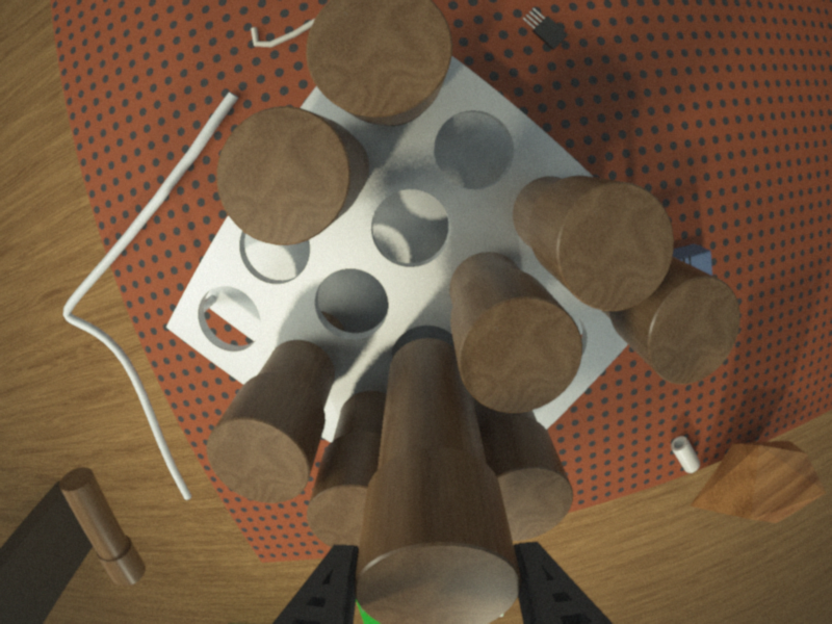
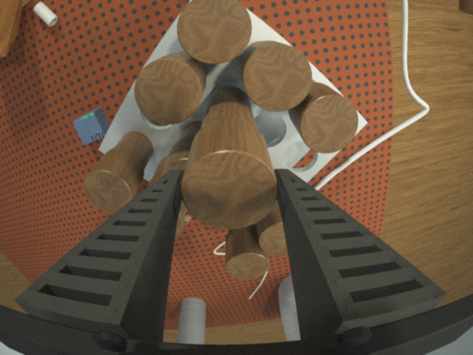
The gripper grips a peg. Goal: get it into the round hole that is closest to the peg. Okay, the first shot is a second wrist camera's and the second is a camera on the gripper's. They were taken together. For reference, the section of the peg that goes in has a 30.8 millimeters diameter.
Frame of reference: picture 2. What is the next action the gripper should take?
It's lined up and straight, so push it straight in.
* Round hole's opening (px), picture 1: (426,358)
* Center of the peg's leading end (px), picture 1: (427,373)
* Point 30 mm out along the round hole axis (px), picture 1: (428,393)
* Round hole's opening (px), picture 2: (228,101)
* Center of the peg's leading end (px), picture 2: (228,106)
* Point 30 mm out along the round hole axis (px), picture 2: (228,113)
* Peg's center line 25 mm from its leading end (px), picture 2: (228,118)
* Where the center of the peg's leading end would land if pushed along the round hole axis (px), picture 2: (228,101)
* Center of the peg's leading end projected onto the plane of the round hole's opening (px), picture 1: (426,358)
